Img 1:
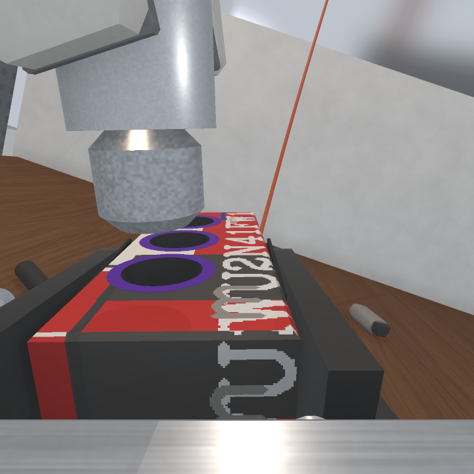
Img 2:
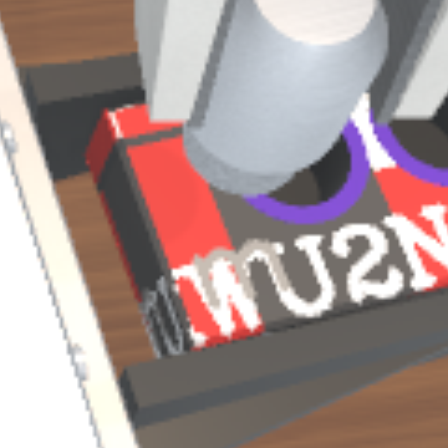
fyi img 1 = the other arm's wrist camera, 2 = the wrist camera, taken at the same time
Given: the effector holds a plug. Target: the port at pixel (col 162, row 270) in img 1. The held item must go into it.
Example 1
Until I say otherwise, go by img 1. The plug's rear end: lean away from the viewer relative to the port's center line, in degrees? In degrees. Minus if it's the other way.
-3

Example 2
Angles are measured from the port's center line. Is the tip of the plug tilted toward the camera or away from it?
away

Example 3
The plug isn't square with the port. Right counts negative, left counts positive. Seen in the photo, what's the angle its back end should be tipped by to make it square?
-2°

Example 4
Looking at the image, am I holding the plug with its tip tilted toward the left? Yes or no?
No

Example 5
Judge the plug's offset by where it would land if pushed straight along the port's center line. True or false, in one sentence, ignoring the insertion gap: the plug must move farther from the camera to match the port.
True, it must move farther from the camera.

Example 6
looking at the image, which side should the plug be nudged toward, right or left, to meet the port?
right

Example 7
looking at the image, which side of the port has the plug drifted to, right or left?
left

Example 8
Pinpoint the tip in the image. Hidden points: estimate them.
[154, 223]

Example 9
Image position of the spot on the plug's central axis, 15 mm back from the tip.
[144, 122]

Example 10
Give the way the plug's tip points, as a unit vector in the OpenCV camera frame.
[0.02, 0.95, 0.32]

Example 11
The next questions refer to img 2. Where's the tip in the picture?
[238, 148]

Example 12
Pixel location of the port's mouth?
[294, 153]

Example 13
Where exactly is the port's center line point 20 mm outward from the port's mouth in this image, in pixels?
[340, 89]

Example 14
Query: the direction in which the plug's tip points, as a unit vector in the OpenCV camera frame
[-0.02, 0.45, 0.89]

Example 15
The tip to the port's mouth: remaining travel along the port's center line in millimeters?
13.1 mm

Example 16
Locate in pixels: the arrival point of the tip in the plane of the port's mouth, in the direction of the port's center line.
[213, 187]

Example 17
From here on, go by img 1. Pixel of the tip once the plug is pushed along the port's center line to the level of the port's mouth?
[159, 298]
